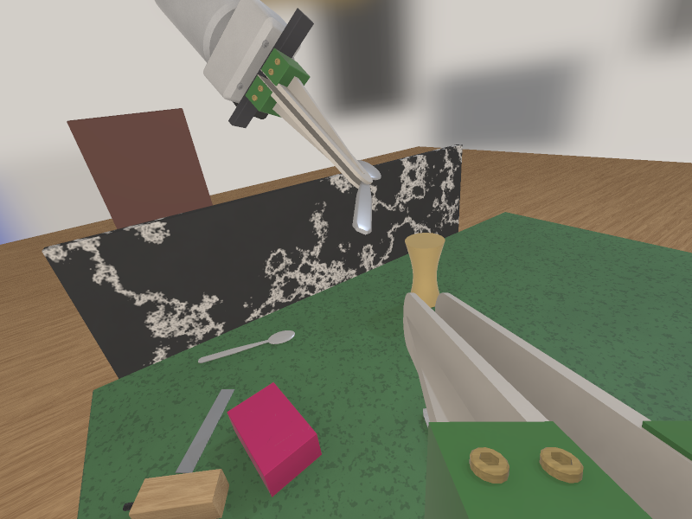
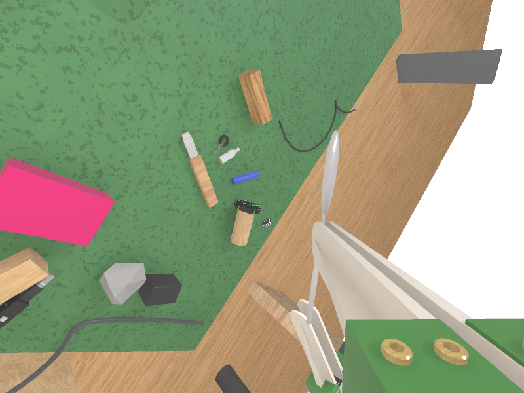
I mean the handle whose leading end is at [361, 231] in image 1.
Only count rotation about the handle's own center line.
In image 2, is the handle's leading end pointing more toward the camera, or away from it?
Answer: Away

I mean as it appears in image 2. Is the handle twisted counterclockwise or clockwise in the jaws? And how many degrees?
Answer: Clockwise, 18°

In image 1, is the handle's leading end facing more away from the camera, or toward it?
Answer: Toward
